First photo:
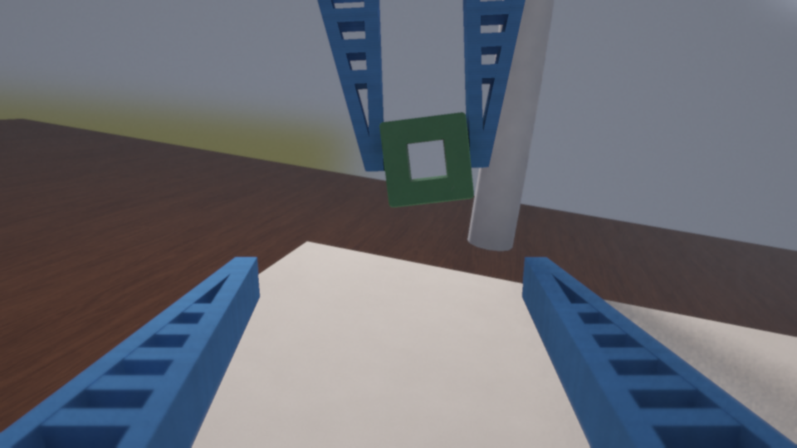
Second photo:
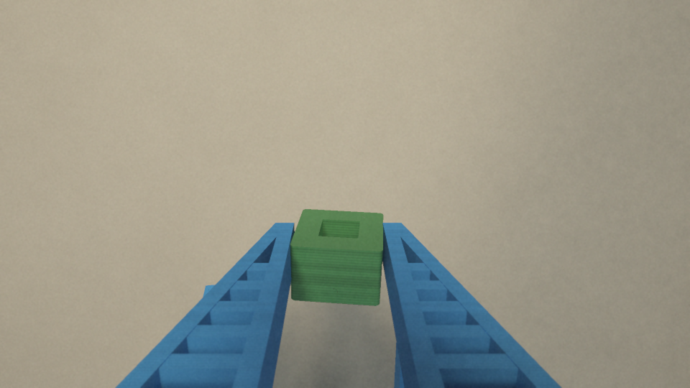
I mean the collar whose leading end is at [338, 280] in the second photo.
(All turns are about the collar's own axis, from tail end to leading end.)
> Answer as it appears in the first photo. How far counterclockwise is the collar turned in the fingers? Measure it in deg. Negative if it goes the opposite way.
+4.8
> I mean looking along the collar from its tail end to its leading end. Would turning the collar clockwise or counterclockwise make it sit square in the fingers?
counterclockwise
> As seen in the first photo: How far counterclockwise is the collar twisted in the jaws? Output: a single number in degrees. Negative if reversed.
+4.8
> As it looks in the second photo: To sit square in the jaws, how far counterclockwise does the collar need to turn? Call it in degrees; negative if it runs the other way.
+4.8
